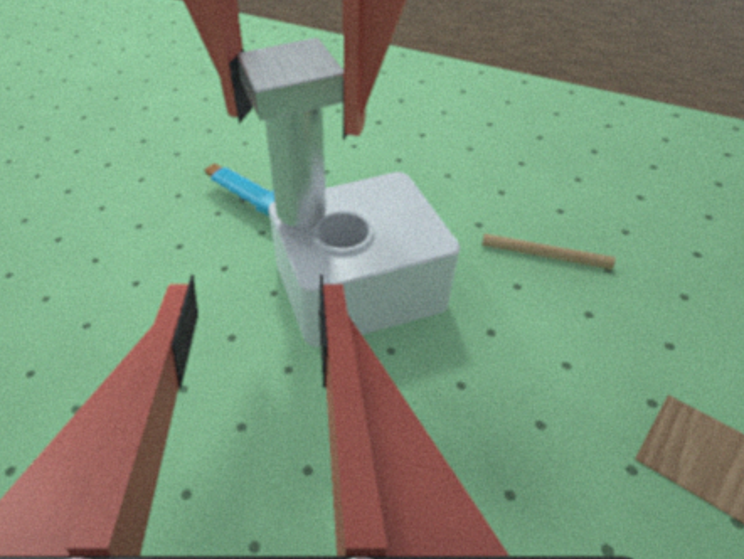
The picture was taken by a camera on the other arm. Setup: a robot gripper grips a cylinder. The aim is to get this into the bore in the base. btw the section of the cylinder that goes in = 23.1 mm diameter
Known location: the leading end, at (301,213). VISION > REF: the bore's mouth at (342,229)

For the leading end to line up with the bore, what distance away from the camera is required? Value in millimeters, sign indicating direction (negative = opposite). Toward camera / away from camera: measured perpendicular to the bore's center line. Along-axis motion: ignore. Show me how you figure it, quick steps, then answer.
Leading end at (301,213), bore at (342,229)
Gap along the axis ≈ 2.4 mm
Pushed straight in, it lands at (301,217)
Its miss has a component of 14.0 px away from the camera
Scale that way ≈ 1.45 px/mm
Offset = 14.0 / 1.45 = 9.7 mm
Final answer: -9.7

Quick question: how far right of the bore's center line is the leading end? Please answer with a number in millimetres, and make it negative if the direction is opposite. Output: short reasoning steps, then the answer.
Leading end at (301,213), bore at (342,229)
Gap along the axis ≈ 2.4 mm
Pushed straight in, it lands at (301,217)
Its miss has a component of 40.4 px left
Scale that way ≈ 2.2 px/mm
Offset = 40.4 / 2.2 = 18.4 mm
Final answer: -18.4

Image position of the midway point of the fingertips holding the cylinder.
(295,123)

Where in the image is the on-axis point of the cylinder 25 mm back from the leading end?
(297,167)

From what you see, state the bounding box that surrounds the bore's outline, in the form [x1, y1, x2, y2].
[317, 212, 369, 246]

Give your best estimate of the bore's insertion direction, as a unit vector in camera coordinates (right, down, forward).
[0.07, 0.68, 0.73]

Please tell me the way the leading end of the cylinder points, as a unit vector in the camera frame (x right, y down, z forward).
[0.07, 0.68, 0.73]

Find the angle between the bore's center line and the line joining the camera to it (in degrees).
48
